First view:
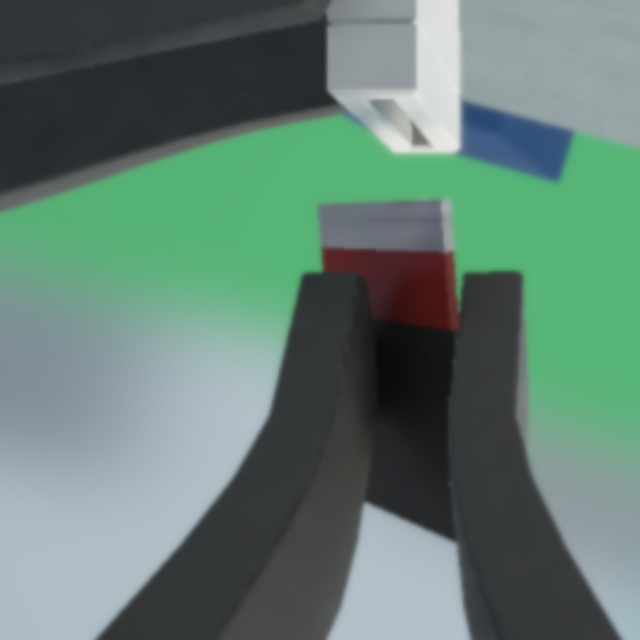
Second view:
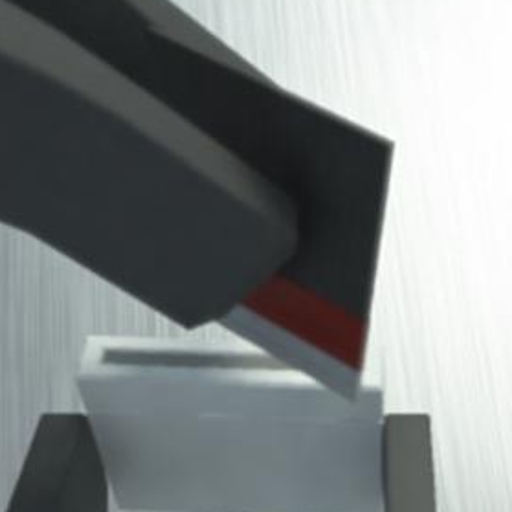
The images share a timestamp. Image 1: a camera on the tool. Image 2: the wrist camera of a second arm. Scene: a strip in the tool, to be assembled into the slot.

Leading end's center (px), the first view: (377, 201)
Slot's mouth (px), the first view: (402, 127)
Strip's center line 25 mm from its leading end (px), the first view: (400, 490)
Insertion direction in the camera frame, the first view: [0.00, -1.00, -0.01]
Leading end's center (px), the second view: (248, 338)
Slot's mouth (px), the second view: (231, 359)
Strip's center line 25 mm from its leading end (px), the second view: (255, 105)
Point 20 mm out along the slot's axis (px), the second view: (205, 203)
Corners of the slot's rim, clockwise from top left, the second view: (103, 348), (363, 357), (361, 371), (99, 362)
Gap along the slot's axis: 0.6 cm
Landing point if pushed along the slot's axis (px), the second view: (254, 378)
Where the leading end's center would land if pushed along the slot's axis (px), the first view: (376, 132)
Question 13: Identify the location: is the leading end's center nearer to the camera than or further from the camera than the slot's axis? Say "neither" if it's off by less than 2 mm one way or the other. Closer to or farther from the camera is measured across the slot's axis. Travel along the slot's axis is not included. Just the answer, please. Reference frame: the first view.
Further
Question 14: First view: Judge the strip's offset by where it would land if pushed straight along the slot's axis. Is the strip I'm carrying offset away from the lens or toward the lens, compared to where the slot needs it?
It's offset away from the lens.
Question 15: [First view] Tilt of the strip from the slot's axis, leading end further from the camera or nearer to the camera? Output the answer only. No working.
Nearer
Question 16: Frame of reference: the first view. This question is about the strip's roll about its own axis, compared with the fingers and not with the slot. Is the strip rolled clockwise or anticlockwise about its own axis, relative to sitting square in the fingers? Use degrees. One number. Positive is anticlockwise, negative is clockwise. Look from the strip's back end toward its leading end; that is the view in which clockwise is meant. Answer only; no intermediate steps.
-32
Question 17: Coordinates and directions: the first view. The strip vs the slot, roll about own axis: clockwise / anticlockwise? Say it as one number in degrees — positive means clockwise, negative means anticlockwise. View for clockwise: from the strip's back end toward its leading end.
32
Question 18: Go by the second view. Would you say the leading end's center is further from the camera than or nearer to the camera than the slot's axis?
Nearer
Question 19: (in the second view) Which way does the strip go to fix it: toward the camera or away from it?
Away from the camera, 3 mm.
